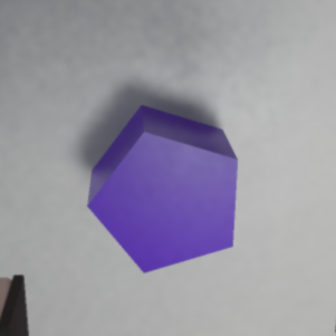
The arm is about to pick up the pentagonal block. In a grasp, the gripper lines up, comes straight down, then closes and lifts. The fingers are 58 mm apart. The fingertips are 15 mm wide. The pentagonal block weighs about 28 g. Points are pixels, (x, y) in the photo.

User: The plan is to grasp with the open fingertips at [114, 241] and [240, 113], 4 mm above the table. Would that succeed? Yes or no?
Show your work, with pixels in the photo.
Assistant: Way in: clear.
The fingers overlap it by 20 mm from their tips.
Width at the pads: 42 mm
Once gripped, the pads press on it head-on.
Weight: about 28 g
Center of mass: [166, 186], 4 mm horizontally from the middle of where it's gripped
The pads can hold that.
Answer: Yes
